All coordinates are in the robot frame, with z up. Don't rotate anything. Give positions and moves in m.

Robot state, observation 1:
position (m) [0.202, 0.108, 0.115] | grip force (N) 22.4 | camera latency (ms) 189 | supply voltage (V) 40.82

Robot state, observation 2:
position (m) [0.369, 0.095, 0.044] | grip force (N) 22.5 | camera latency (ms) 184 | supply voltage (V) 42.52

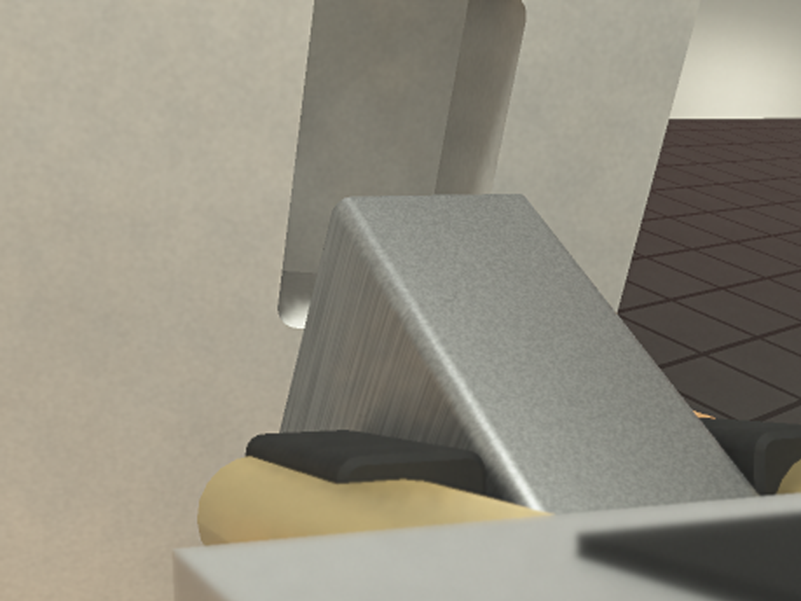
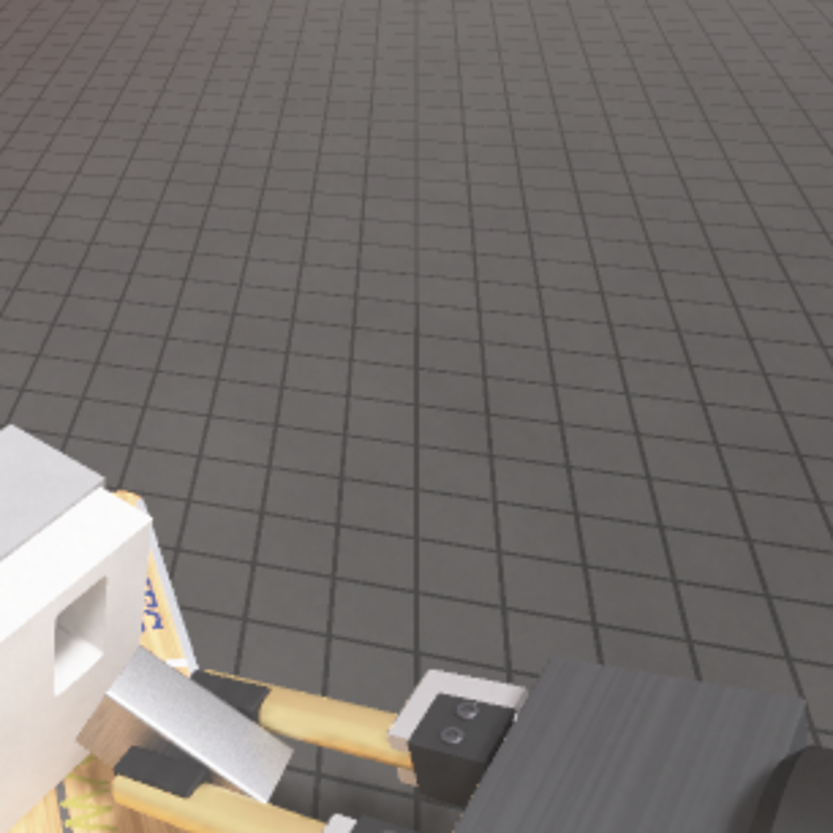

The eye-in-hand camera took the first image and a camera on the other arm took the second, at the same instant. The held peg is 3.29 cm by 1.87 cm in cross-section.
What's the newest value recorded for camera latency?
184 ms

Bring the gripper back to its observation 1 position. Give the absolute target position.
[0.202, 0.108, 0.115]
